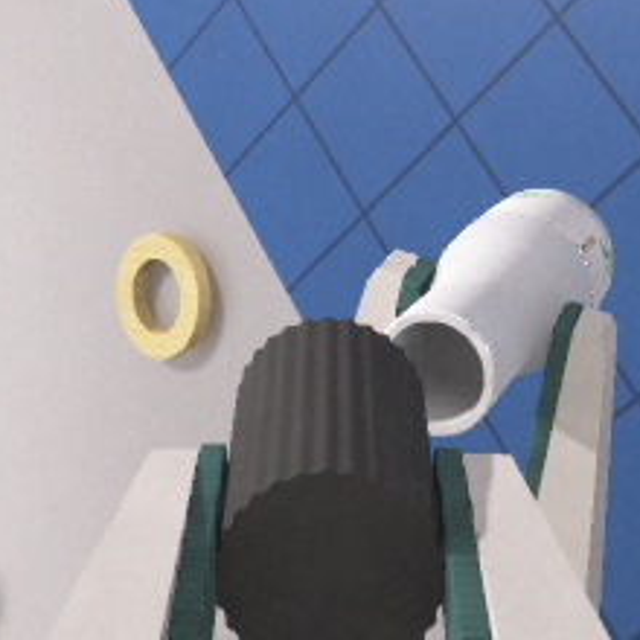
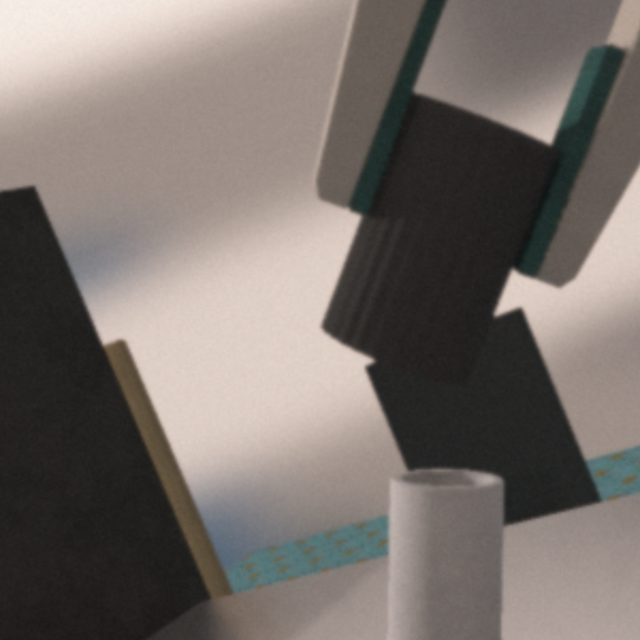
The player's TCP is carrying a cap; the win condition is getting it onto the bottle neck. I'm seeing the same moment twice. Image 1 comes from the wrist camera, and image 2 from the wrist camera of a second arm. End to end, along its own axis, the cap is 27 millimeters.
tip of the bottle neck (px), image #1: (433, 373)
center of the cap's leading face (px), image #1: (330, 405)
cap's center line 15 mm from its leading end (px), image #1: (329, 492)
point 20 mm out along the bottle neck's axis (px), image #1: (374, 434)
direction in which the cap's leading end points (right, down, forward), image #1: [0.03, -0.17, 0.99]
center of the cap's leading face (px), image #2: (394, 352)
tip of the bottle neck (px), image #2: (447, 478)
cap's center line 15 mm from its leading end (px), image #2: (443, 225)
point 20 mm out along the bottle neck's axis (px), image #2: (449, 299)
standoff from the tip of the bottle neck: 14.1 mm
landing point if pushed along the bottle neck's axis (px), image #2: (393, 479)
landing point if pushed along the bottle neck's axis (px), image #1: (374, 365)

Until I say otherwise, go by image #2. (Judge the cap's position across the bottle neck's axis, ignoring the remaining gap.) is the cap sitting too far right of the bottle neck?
no

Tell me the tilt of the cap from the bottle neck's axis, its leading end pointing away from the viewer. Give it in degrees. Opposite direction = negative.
6.9

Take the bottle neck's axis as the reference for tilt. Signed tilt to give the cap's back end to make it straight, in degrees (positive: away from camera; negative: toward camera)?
+6.9°

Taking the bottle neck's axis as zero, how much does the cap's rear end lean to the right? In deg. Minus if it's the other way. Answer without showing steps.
20.0

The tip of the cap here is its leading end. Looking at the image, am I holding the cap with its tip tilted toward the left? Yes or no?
Yes

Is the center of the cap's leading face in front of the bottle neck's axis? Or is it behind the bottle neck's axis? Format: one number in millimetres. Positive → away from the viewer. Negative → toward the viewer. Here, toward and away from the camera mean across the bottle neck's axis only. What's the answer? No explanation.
-1.0

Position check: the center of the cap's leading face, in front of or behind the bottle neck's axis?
in front
